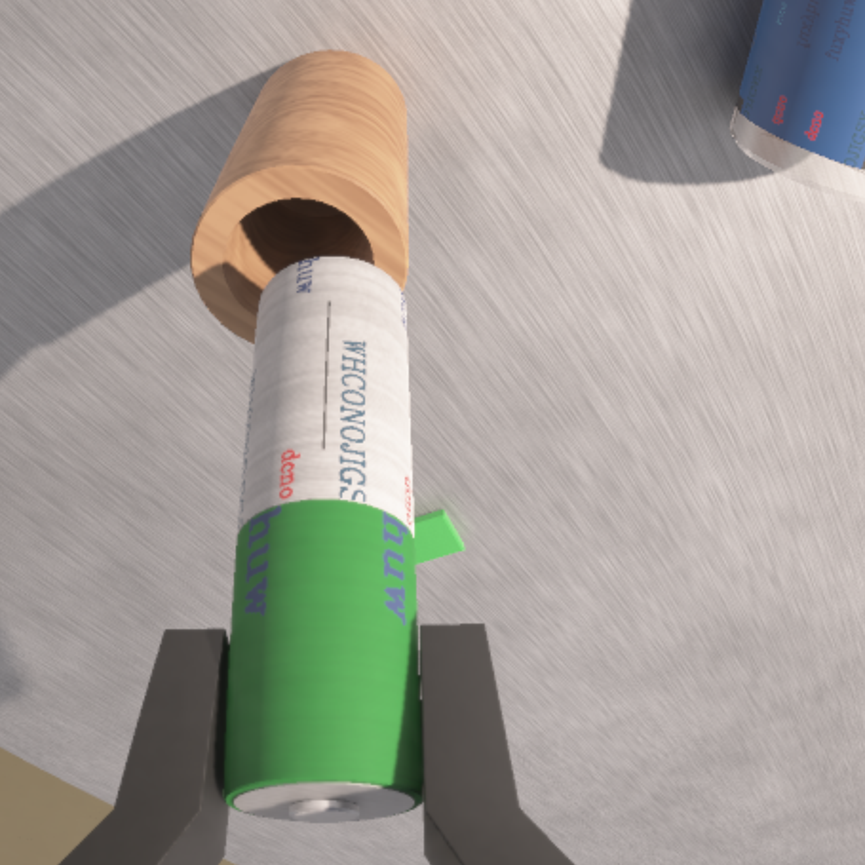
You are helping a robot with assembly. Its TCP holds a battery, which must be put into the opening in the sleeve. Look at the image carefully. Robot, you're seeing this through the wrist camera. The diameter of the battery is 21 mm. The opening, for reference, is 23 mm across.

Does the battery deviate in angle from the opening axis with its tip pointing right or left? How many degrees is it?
Left, 4 degrees

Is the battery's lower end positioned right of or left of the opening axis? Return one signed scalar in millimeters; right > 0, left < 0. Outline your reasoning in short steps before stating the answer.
Tip at [332, 308], opening at [297, 265]
Gap along the axis ≈ 9.5 mm
Pushed straight in, it lands at [336, 277]
Its miss has a component of 40.0 px right
Scale that way ≈ 6.62 px/mm
Offset = 40.0 / 6.62 = 6.0 mm
Answer: 6.0

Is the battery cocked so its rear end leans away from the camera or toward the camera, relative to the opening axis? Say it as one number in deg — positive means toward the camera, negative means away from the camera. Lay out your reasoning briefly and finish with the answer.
If it were straight, the battery would be seen about 31° from end-on
It's seen about 45° from end-on
Its rear end leans 45 - 31 = 14° away from the camera, so its tip points toward the camera
Answer: -14

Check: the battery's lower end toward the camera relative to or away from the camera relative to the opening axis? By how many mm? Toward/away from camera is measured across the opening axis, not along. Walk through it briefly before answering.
Tip at [332, 308], opening at [297, 265]
Gap along the axis ≈ 9.5 mm
Pushed straight in, it lands at [336, 277]
Its miss has a component of 5.7 px away from the camera
Scale that way ≈ 5.67 px/mm
Offset = 5.7 / 5.67 = 1.0 mm
Answer: Away, 1.0 mm
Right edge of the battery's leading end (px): [404, 316]
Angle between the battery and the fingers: 14 degrees
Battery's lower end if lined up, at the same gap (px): [291, 297]
